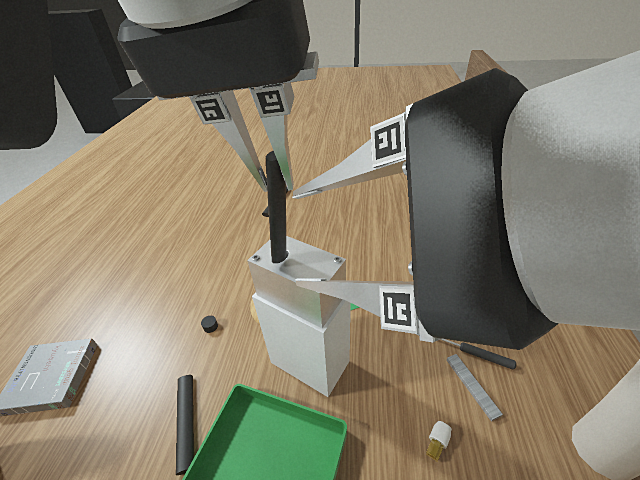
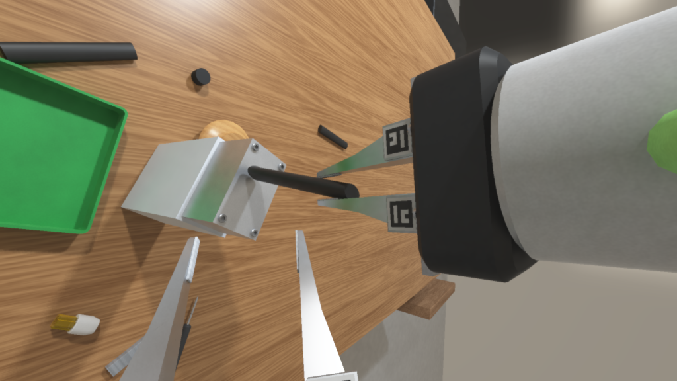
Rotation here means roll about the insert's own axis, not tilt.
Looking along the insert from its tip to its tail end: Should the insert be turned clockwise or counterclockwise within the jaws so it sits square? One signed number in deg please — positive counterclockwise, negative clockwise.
-25
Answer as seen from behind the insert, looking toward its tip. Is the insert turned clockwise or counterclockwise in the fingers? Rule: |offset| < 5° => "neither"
Clockwise
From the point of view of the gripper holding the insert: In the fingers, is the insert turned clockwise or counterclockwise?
Clockwise
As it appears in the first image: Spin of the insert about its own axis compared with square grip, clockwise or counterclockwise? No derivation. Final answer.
Clockwise
